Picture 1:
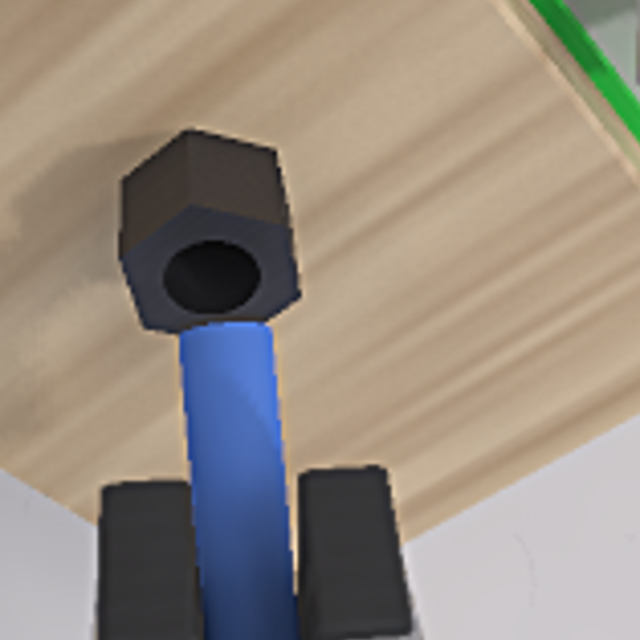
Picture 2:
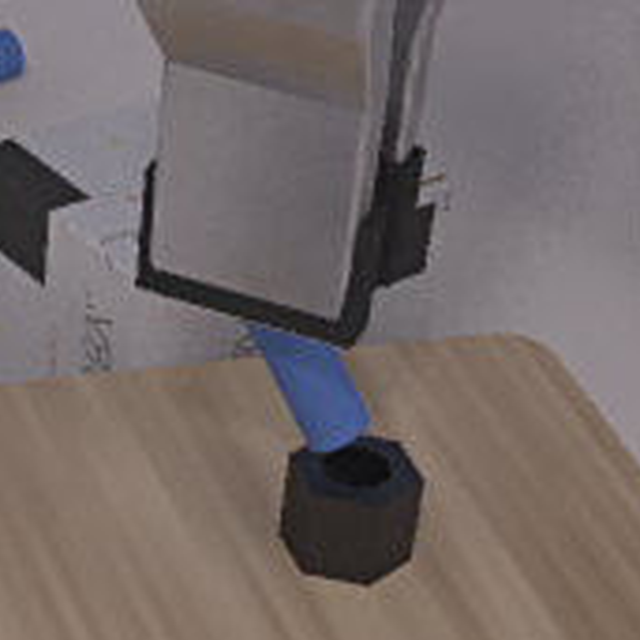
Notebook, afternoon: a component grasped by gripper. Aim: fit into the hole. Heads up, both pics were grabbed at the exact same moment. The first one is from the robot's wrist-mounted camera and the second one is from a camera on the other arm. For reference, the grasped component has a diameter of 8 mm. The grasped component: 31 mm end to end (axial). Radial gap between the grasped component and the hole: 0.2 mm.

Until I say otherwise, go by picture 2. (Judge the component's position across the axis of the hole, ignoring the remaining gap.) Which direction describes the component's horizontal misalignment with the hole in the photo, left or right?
Left
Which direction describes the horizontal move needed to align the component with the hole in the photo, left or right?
Right
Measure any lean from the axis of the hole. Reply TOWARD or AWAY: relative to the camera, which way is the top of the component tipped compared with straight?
AWAY
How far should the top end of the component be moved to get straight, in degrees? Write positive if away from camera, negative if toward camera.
-7.4°
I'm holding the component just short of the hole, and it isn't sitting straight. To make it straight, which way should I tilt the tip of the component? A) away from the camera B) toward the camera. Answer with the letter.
A
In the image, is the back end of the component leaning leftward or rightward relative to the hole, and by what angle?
Leftward, 33.6°
